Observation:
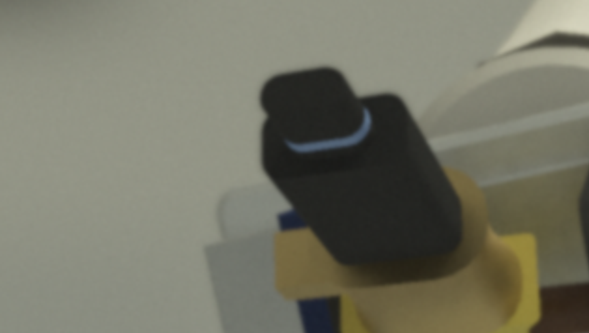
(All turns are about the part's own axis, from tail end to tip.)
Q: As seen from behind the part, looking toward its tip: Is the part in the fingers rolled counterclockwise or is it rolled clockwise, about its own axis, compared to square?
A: Counterclockwise

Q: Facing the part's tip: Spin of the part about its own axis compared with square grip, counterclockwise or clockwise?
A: Clockwise
